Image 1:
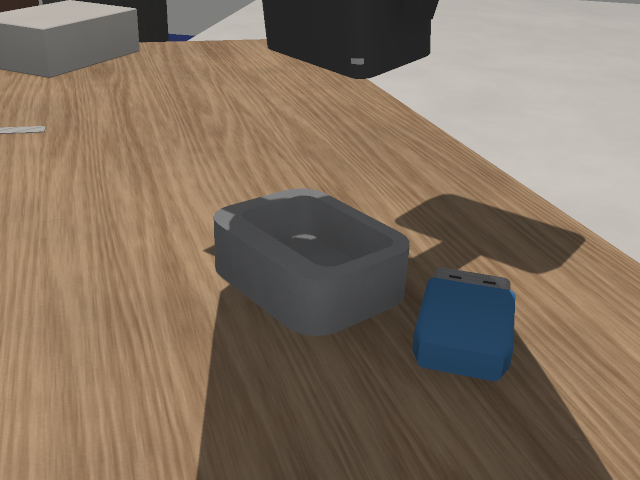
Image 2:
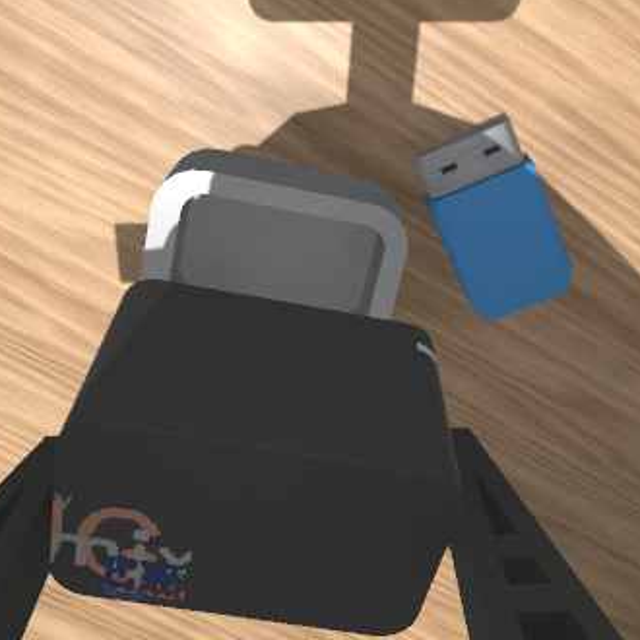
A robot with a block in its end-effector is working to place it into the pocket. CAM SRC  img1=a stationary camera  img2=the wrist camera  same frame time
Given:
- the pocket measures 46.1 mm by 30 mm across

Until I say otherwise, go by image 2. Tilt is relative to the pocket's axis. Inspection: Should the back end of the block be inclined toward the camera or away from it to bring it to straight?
The back end should be inclined 9° toward the camera.
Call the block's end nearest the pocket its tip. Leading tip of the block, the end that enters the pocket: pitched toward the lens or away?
Toward the lens
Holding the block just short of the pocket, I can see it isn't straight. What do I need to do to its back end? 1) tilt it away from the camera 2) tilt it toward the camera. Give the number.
2
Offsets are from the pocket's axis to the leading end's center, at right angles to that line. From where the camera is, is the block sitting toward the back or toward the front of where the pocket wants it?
front
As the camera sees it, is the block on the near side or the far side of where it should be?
the near side
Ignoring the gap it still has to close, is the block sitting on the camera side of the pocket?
Yes
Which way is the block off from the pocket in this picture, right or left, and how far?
Right, 1.3 mm
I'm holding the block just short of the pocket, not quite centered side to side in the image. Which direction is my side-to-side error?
Rightward.
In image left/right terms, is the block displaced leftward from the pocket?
No
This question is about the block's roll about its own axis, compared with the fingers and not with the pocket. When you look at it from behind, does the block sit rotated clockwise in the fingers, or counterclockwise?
clockwise
